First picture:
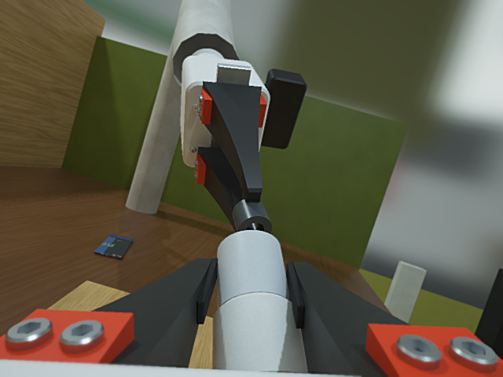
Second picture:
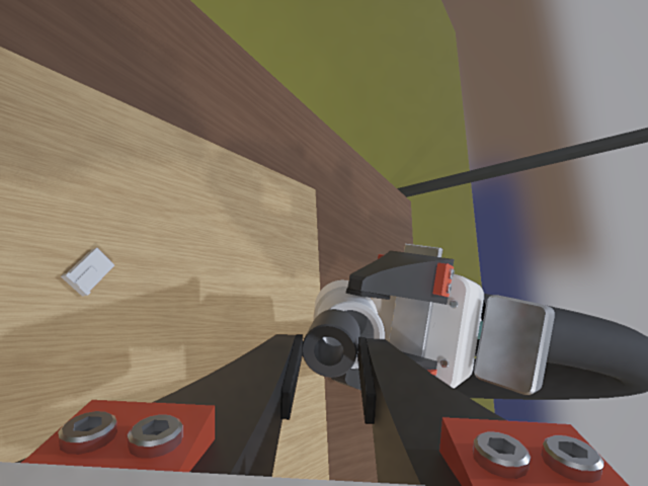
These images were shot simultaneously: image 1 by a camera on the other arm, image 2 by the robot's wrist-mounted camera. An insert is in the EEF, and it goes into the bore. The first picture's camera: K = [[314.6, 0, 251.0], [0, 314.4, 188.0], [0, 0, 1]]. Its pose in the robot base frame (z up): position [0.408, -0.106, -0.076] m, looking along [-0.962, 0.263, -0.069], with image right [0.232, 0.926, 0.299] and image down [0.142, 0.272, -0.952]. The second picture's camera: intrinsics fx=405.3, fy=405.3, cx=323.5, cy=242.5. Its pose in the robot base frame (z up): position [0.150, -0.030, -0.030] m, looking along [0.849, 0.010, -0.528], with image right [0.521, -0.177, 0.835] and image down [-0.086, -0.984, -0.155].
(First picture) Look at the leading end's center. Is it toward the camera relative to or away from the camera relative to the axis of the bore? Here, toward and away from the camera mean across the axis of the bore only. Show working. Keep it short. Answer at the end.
The first picture: leading end at (255, 230), bore at (249, 251)
The second picture: leading end at (335, 333), bore at (350, 335)
Let g be the gap along the axis, d the offset away from the first picture's camera, and s the offset to the right in the first picture
s ≈ 3.6 mm
In the first picture it looks 9.3 mm out along the axis: 0.78 g - 0.63 d + 0.01 s = 9.3
In the second picture it looks -4.7 mm across the axis (right is positive): -0.85 d + 0.53 s = -4.7
Solving: g = 18.2 mm, d = 7.8 mm
Final answer: away

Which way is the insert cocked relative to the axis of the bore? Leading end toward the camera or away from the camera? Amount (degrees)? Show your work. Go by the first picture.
Leading end at (255, 230)
10 mm back along its center line: (250, 218)
If it were straight, that would be at (253, 215)
The difference has a component of 1.7 px away from the camera
At about 1.4 px/mm, that's 1.7 / 1.4 = 1.2 mm
Its rear end leans asin(1.2 / 10) = 7° that way, so its leading end points toward the camera
Final answer: toward, 7°

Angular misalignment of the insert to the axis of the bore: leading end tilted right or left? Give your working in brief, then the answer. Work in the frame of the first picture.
Leading end at (255, 230)
10 mm back along its center line: (250, 218)
If it were straight, that would be at (253, 215)
The difference has a component of 2.8 px left
At about 1.99 px/mm, that's 2.8 / 1.99 = 1.4 mm
Its rear end leans asin(1.4 / 10) = 8° that way, so its leading end points right
Final answer: right
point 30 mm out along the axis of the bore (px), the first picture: (244, 202)
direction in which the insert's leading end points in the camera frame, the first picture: [0.21, 0.52, -0.83]
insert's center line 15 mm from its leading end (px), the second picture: (329, 350)
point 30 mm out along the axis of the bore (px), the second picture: (357, 361)
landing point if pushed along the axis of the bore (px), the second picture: (333, 320)
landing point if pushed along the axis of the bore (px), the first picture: (258, 261)

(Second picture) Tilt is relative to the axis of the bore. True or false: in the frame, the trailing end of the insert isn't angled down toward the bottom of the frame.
False

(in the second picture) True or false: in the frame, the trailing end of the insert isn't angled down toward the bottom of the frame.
False
